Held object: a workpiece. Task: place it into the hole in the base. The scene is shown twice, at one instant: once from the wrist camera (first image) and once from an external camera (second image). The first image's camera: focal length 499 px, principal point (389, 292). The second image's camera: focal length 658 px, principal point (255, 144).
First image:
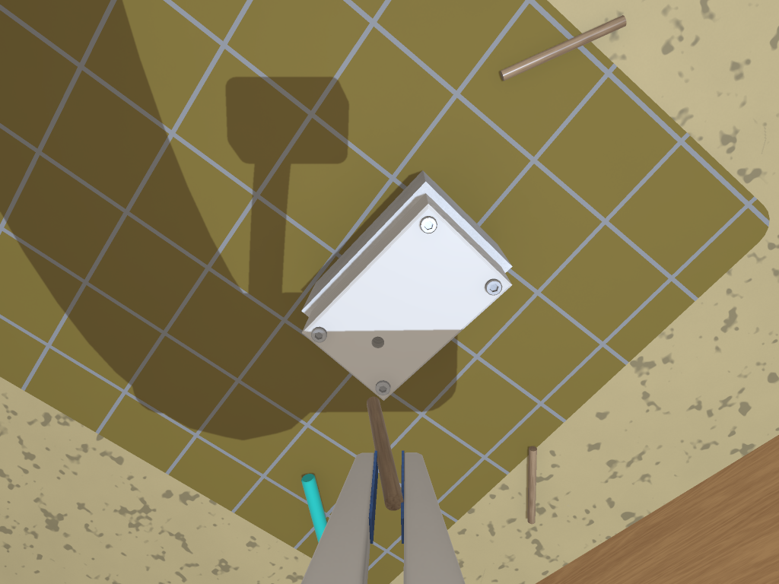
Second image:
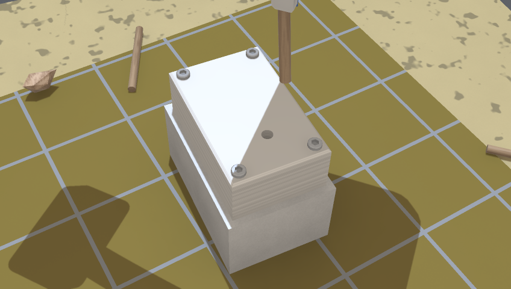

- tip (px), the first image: (373, 402)
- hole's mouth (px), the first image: (377, 342)
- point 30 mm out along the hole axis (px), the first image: (373, 378)
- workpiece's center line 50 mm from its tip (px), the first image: (390, 486)
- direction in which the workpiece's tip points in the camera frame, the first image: [-0.12, -0.23, 0.97]
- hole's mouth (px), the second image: (267, 134)
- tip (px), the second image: (285, 80)
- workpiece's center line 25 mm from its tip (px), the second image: (284, 24)
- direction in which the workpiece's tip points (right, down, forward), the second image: [0.04, 0.78, 0.62]
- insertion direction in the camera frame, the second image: [-0.02, 0.65, 0.76]
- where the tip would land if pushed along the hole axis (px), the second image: (281, 138)
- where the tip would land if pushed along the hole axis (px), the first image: (378, 356)

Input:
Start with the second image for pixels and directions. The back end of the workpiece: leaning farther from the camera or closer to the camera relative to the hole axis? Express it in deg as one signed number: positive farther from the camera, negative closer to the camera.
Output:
+11

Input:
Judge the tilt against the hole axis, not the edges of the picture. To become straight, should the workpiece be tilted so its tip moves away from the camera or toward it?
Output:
It should be tilted so its tip moves away from the camera.

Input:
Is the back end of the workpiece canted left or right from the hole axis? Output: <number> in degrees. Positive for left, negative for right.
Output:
+4

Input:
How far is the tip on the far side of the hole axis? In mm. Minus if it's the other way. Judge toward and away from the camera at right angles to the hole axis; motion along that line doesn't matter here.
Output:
-2
